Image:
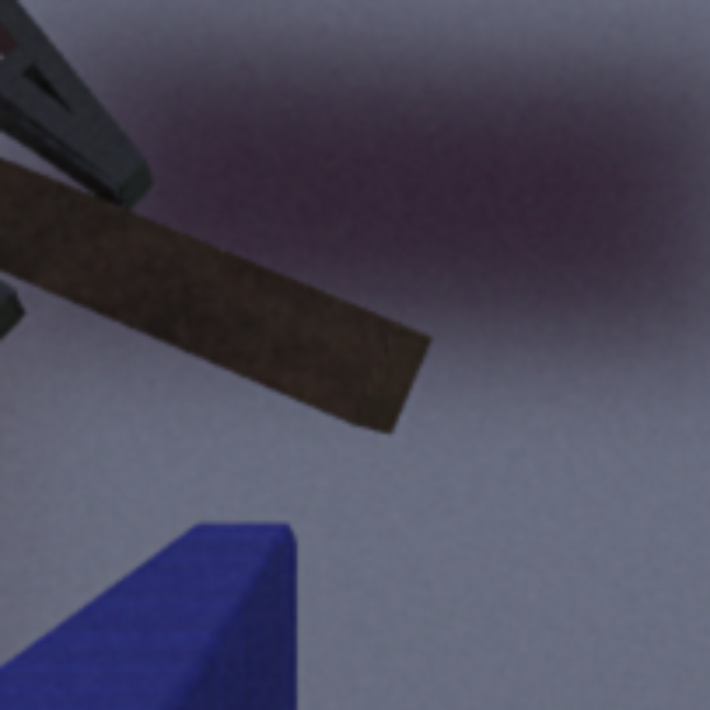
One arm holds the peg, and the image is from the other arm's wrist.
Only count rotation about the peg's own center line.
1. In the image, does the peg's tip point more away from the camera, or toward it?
toward

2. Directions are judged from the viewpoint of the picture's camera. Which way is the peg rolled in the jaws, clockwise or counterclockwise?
counterclockwise

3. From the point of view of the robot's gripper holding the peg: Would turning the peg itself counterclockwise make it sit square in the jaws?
yes
